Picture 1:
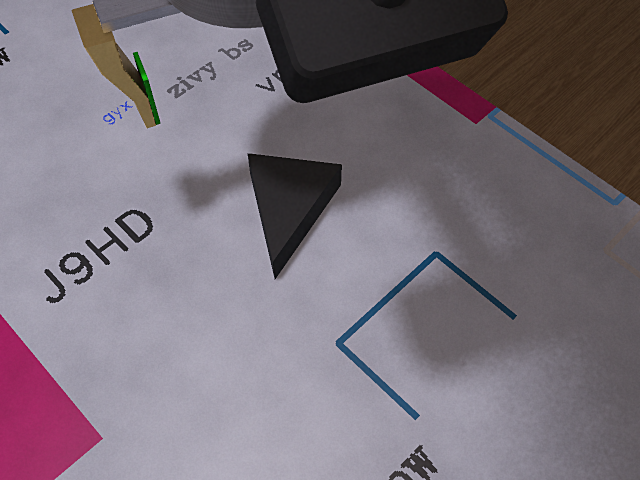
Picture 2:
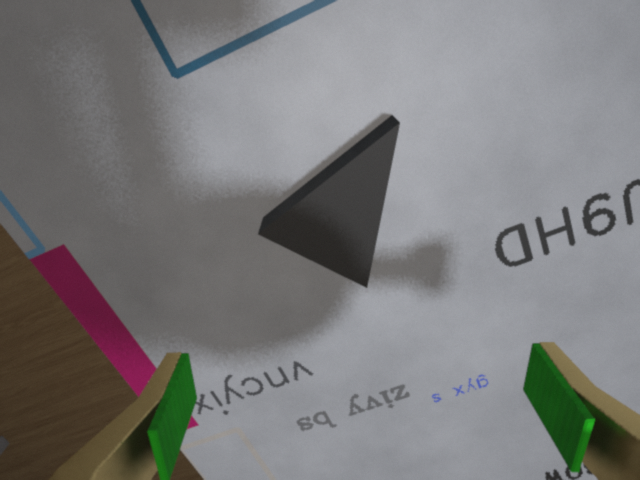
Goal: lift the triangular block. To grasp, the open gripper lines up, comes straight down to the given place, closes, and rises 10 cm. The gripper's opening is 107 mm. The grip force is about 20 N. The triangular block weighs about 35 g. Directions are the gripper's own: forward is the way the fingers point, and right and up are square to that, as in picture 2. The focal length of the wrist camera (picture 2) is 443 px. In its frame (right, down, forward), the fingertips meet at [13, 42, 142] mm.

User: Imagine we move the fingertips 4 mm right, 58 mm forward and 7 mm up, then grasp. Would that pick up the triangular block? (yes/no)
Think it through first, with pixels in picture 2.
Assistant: Open fingertips: [235, 270] and [481, 263]
Their height above the table: 25 mm
Way in: clear.
Between the pads: nothing. They close 5 mm short of it.
Answer: no

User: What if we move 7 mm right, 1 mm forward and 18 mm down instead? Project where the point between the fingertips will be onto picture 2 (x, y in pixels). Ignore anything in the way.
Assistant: [378, 410]

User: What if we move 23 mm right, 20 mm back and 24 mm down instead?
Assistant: [440, 476]

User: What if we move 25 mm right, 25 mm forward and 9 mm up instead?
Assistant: [421, 301]

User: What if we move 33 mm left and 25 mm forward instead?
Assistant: [265, 328]

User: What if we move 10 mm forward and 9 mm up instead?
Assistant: [357, 330]

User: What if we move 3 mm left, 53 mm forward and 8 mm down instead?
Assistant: [342, 302]

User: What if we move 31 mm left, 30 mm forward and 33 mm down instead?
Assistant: [278, 385]

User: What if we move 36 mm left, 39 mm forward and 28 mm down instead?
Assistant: [266, 363]
